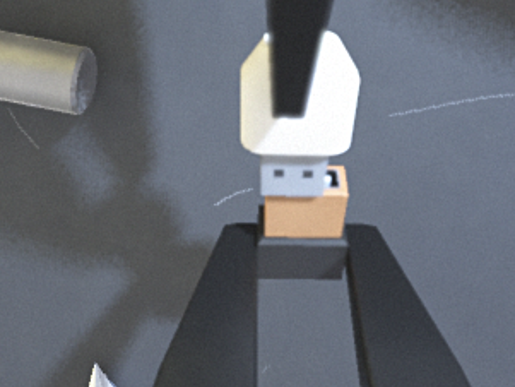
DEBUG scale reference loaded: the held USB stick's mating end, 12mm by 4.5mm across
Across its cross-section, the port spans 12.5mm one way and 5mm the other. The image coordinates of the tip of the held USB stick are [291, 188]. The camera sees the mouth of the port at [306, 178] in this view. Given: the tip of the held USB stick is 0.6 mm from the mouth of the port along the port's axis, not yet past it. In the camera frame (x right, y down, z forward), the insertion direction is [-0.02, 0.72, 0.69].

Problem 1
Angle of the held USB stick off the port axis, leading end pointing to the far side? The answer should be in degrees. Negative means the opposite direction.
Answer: -4.1

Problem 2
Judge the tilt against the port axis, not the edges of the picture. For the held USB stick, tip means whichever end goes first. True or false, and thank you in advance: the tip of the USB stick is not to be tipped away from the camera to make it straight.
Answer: False

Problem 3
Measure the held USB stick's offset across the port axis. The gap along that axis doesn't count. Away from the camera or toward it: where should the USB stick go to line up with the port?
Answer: Away from it

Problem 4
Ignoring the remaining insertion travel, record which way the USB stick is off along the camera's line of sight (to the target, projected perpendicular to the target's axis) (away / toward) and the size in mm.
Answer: Toward, 3.7 mm

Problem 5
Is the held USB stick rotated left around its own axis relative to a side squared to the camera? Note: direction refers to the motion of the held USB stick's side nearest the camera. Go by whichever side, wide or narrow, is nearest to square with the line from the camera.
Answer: no

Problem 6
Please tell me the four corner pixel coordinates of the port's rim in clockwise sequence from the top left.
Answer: [274, 169], [336, 170], [339, 188], [274, 187]

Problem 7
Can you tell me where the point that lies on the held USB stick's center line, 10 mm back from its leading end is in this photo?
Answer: [294, 147]

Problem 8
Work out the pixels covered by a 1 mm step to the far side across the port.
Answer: 3.6

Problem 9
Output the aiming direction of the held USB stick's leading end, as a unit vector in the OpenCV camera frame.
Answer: [-0.02, 0.77, 0.64]

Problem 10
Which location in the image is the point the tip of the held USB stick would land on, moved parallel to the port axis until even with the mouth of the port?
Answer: [291, 190]

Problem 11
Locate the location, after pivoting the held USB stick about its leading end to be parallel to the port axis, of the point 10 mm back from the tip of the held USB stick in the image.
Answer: [294, 150]
